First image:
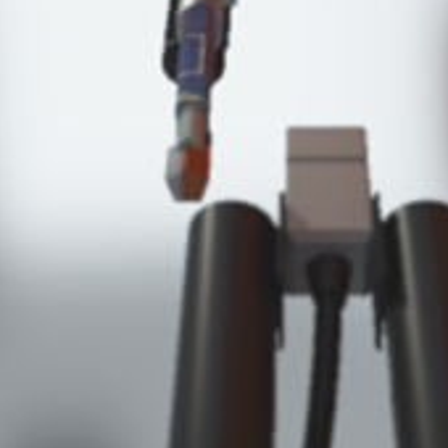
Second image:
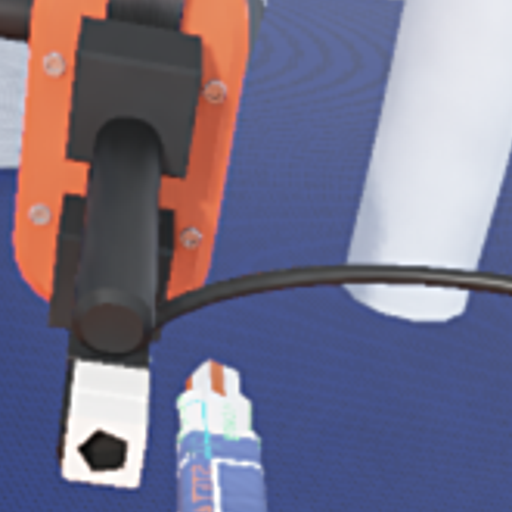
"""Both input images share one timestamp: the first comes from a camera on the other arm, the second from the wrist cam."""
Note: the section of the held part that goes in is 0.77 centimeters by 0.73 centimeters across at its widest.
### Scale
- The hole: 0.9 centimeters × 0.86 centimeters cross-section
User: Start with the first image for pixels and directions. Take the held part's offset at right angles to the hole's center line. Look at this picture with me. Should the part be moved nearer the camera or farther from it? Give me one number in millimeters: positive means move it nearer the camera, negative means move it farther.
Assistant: +15.2 mm

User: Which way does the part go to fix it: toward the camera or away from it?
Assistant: Toward the camera, 15.2 mm.

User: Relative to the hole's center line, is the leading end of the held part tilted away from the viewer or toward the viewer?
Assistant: Toward

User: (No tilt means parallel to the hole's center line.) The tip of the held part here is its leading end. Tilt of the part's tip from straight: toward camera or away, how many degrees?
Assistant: Toward, 2°

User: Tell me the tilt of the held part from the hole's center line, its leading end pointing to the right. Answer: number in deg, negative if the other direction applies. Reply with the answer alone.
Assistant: 1

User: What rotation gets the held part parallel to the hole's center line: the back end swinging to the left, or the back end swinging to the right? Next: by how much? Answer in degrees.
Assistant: Right, 1 degree
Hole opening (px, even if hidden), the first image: [325, 159]
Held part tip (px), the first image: [187, 187]
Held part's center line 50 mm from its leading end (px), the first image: [199, 29]
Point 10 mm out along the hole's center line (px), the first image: [323, 119]
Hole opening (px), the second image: [104, 452]
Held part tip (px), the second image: [213, 382]
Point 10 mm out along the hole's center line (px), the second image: [101, 487]
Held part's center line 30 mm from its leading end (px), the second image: [221, 499]
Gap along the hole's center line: 10.8 mm
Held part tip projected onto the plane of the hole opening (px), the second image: [212, 345]
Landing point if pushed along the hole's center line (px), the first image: [183, 231]
